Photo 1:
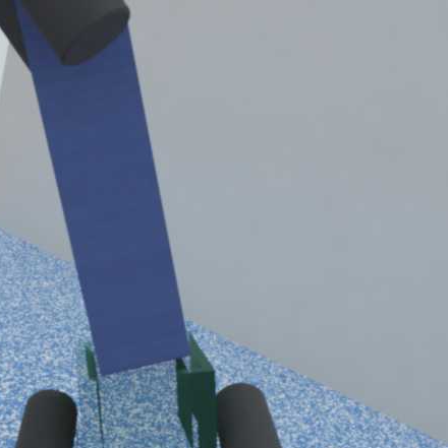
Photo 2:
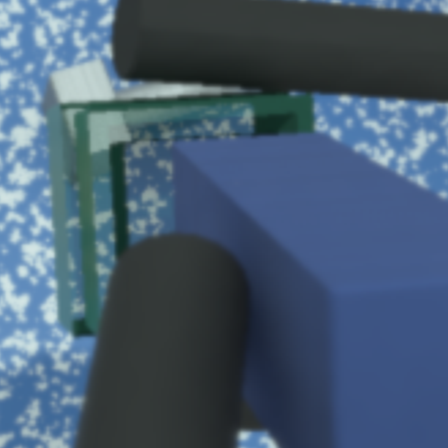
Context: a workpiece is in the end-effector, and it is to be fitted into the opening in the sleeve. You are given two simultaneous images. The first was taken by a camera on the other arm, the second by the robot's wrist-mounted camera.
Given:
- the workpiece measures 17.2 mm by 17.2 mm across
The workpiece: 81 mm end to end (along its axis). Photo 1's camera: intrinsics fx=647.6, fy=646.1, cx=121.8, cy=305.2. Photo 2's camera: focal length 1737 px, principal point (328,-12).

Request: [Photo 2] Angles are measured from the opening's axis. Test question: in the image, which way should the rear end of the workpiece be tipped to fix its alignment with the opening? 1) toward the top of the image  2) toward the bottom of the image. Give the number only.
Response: 1

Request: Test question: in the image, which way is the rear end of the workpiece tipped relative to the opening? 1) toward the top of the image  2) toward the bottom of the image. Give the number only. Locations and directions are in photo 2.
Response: 2

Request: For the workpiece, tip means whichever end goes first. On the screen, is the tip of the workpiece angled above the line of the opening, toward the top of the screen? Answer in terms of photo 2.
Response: Yes

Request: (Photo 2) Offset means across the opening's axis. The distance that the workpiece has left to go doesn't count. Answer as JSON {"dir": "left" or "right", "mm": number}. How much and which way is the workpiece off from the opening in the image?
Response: {"dir": "right", "mm": 4.3}

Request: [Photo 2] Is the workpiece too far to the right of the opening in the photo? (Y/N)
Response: Y
